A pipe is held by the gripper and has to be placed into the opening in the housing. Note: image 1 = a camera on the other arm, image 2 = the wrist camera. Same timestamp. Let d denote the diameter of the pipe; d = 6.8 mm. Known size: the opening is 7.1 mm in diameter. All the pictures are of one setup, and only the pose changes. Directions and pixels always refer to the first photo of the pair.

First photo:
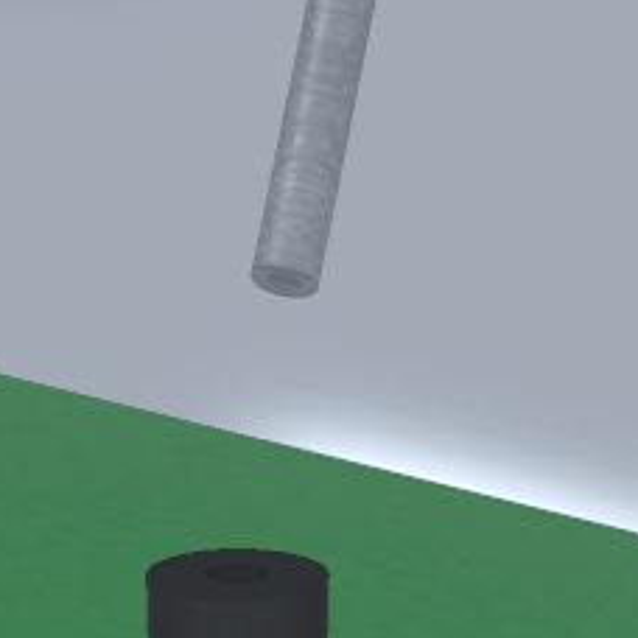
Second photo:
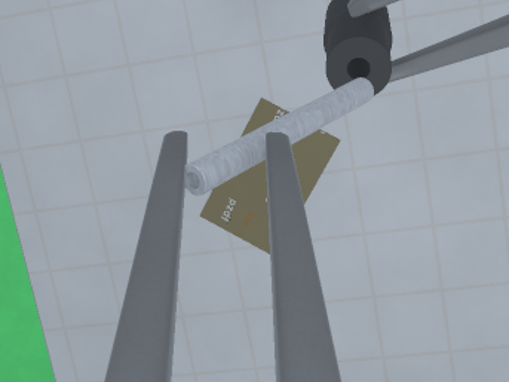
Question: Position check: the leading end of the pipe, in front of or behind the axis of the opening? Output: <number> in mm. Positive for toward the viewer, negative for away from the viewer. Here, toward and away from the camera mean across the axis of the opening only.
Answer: 2.0

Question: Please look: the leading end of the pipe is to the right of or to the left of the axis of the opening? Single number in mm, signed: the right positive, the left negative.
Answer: 4.7
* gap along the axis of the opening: 30.3 mm

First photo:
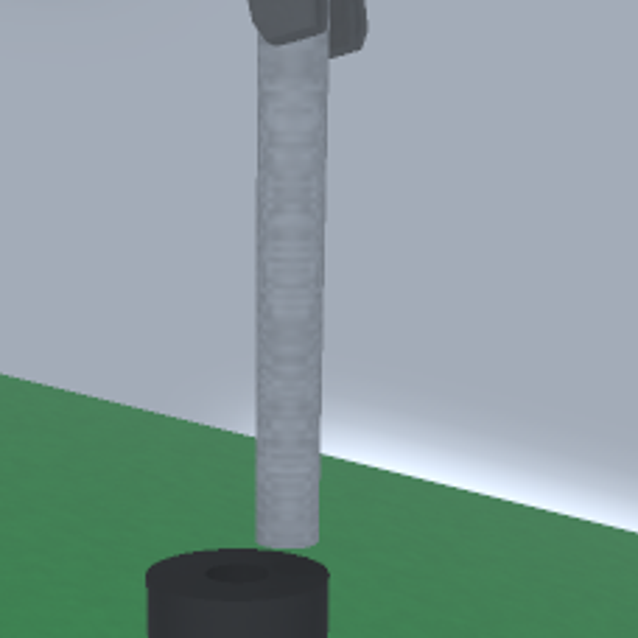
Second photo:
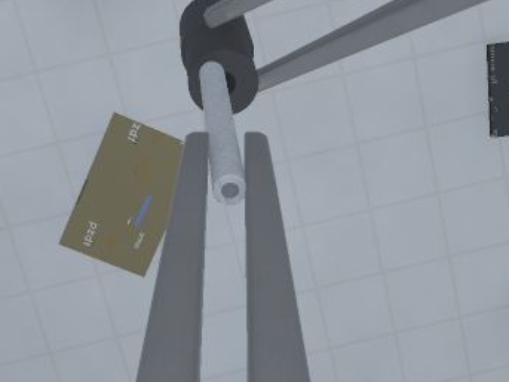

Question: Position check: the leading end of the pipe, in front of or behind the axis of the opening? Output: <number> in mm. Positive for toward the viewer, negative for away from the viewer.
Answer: -1.8

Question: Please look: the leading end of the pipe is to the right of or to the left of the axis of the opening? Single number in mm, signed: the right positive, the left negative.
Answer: 5.3
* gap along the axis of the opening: 3.2 mm

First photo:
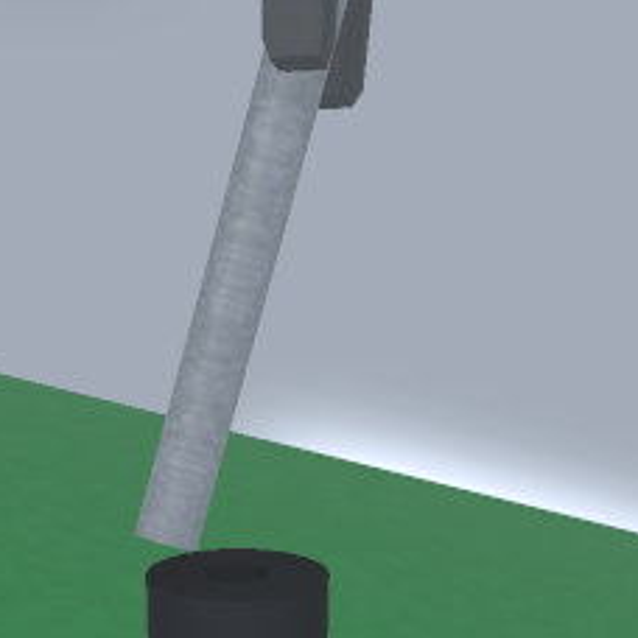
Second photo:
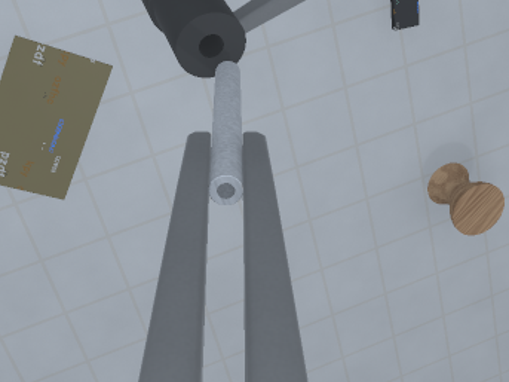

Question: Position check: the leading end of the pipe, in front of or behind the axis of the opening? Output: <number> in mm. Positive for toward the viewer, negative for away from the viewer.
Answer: 0.9

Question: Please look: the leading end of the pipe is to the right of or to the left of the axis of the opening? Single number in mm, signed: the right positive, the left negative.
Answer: -7.7
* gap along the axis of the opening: 3.7 mm
